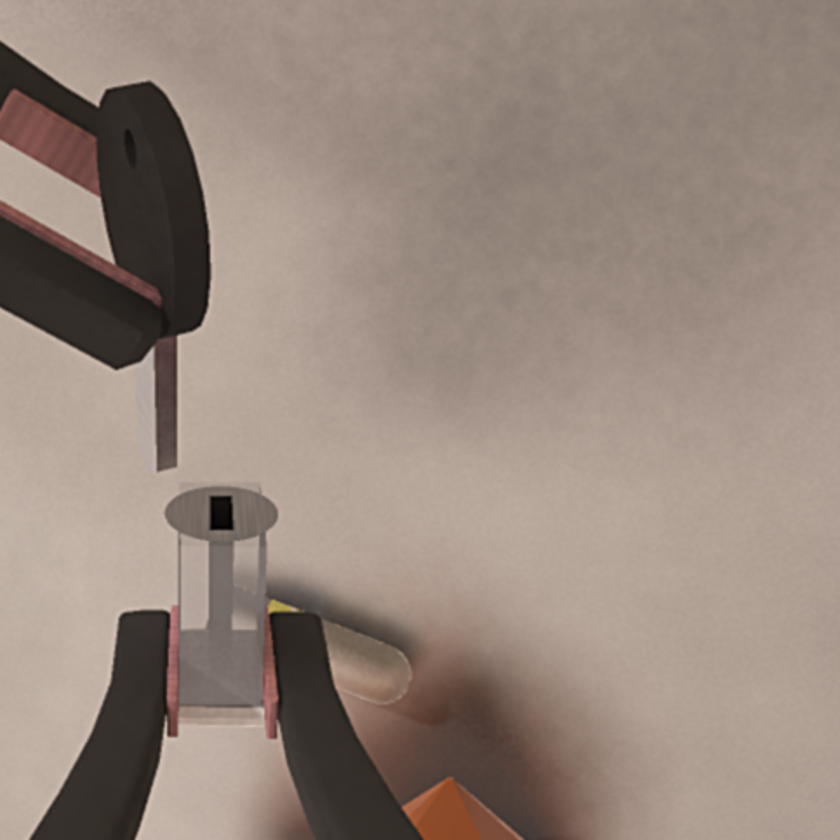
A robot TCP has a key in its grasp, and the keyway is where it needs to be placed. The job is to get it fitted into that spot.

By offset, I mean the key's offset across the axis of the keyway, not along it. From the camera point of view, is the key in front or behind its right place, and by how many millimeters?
In front, 0.8 mm
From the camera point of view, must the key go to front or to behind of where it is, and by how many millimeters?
To behind, 0.8 mm
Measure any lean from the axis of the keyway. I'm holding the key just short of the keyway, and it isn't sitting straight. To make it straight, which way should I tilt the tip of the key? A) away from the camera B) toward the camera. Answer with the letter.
B
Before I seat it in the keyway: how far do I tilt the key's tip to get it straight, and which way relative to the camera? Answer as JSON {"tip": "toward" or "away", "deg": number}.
{"tip": "toward", "deg": 17}
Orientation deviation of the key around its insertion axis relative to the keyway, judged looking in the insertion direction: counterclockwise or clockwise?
counterclockwise
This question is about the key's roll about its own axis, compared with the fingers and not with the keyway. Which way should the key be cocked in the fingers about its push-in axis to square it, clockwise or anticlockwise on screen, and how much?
clockwise, 27°
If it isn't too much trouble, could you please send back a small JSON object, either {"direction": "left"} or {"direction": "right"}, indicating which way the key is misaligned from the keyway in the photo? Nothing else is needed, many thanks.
{"direction": "left"}
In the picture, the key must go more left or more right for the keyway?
More right
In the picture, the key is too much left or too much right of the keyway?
Too much left
